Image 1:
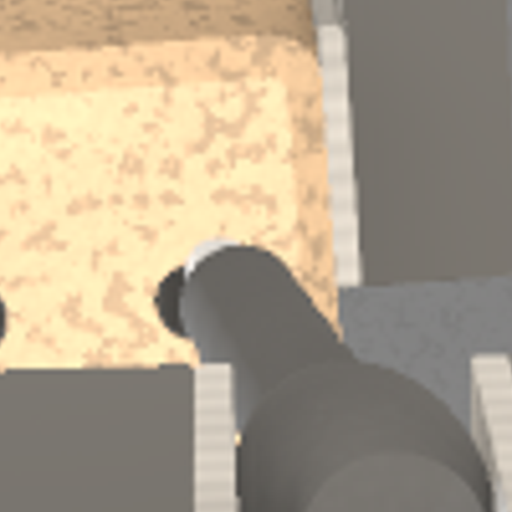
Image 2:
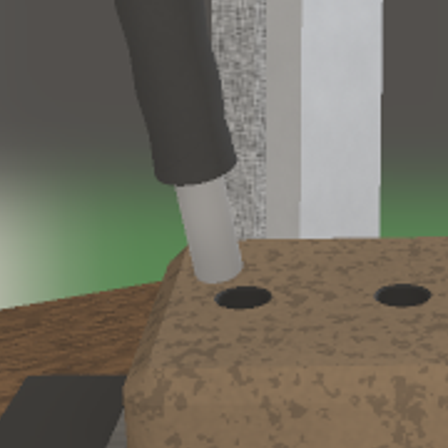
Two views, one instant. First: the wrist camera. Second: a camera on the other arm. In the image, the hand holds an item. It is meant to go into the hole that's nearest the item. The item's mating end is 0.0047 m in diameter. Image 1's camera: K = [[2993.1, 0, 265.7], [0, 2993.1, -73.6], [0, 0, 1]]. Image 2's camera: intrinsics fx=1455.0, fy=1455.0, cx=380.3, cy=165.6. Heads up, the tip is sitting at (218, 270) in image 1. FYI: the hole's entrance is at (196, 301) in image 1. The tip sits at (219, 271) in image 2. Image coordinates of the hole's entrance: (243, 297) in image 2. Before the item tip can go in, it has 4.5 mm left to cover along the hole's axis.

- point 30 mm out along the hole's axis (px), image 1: (196, 472)
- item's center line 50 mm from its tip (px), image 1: (333, 454)
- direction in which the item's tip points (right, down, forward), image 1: [-0.14, -0.08, 0.99]
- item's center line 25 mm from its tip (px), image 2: (167, 35)
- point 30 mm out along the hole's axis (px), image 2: (228, 7)
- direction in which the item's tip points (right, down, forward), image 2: [0.14, 0.89, 0.44]
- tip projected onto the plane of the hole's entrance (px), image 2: (221, 313)
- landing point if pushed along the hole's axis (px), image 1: (218, 248)

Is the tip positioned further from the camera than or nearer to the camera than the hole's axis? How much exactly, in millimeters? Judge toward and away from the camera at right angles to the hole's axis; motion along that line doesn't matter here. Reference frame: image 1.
nearer, 3.9 mm

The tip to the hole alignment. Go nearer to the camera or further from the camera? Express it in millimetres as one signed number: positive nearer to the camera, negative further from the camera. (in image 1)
-3.9

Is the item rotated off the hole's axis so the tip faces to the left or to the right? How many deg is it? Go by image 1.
left, 7 deg

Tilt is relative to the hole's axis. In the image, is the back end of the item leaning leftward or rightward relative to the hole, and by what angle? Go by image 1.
Rightward, 7°

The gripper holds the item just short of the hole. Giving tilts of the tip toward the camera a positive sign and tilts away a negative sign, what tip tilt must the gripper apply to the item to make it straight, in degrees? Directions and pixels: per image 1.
+8°

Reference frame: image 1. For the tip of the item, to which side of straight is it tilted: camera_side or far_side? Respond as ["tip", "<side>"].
["tip", "far_side"]

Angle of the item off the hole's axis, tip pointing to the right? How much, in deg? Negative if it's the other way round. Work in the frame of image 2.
8

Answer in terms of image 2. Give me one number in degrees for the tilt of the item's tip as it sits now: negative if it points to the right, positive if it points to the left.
-8°
